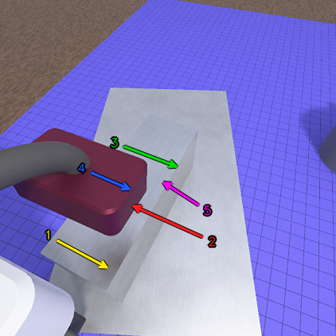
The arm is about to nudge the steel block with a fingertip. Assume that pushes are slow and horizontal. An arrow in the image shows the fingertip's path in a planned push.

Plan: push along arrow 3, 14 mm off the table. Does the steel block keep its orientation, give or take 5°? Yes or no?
No
